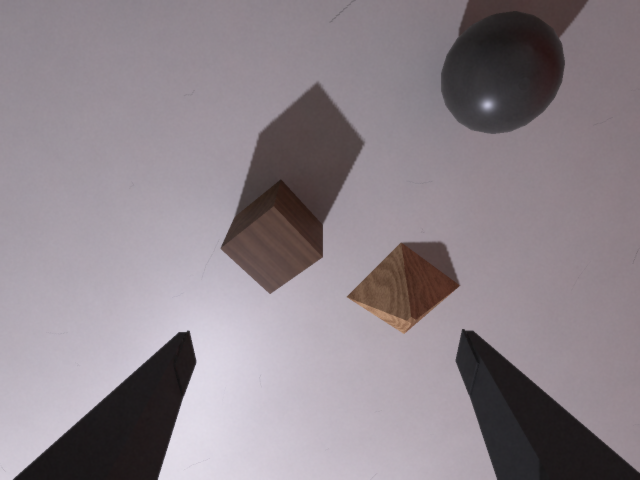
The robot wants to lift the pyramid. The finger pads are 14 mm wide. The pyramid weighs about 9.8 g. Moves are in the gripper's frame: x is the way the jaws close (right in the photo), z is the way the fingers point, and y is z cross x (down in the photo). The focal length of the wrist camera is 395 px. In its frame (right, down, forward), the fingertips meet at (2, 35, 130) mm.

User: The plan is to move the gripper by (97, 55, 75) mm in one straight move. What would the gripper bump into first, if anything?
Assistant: The pyramid

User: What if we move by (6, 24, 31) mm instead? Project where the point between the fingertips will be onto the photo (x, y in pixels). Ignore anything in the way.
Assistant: (339, 336)

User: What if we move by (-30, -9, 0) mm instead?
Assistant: (230, 325)

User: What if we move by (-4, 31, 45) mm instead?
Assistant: (317, 325)

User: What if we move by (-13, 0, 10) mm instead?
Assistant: (288, 326)
